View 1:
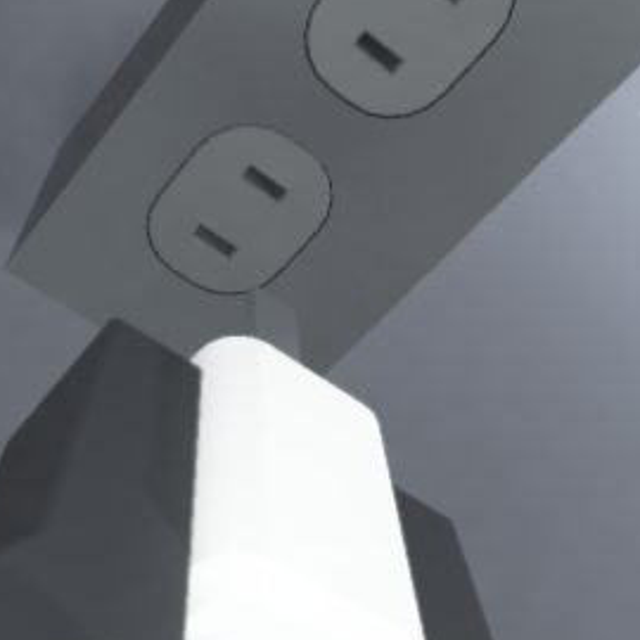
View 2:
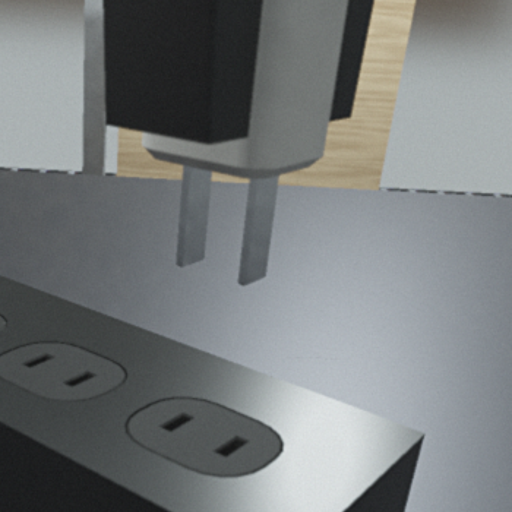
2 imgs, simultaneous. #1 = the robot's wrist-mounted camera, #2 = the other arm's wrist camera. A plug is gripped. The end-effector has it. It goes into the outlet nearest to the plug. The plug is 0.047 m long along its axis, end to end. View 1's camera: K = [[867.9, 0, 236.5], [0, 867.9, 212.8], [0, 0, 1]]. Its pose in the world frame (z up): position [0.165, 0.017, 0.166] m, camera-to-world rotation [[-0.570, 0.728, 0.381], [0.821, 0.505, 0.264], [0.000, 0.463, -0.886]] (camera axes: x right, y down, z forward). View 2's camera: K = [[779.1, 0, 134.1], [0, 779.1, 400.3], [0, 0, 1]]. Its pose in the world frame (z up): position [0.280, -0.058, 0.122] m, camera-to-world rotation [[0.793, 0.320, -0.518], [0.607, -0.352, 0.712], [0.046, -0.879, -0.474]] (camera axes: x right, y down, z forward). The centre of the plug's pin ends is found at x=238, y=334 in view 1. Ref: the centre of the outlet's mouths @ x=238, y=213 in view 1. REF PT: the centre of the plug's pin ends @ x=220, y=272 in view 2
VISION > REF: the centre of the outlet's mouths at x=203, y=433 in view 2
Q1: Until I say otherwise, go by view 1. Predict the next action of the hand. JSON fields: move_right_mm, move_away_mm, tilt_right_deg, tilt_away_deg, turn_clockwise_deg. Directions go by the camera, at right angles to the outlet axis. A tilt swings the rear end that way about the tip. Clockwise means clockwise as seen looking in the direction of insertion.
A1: {"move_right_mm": 0.0, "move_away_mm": 0.0, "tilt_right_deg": 0, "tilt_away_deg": 0, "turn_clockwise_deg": 0}
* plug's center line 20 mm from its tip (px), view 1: x=239, y=450
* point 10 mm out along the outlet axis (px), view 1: x=238, y=245
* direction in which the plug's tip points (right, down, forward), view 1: [0.00, -0.46, 0.89]
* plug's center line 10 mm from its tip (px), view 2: x=226, y=213
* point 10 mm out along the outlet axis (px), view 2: x=208, y=386
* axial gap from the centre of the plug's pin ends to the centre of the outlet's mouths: 31.9 mm
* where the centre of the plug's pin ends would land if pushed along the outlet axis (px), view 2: x=203, y=433
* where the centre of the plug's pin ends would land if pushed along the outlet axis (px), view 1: x=238, y=213
